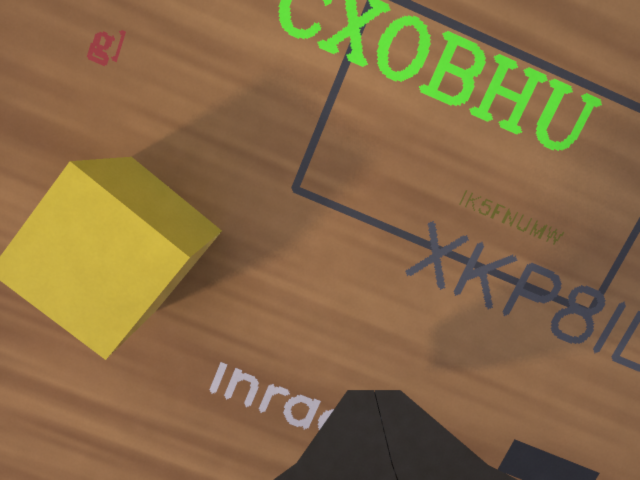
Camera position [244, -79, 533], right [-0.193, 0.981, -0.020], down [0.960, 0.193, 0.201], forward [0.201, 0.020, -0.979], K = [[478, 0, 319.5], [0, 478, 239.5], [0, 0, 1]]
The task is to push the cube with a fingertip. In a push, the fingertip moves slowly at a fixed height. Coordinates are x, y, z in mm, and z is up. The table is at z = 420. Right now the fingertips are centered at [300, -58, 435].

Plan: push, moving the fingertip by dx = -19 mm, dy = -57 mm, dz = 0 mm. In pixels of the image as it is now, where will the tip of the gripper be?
[132, 282]

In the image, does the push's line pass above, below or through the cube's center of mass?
Below it

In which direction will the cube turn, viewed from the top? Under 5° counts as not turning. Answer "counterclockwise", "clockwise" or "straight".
clockwise

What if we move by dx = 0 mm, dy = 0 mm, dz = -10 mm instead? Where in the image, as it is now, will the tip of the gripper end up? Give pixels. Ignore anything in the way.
[369, 388]

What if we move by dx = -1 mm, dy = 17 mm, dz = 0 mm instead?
[445, 419]

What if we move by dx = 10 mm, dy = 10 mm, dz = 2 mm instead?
[407, 464]
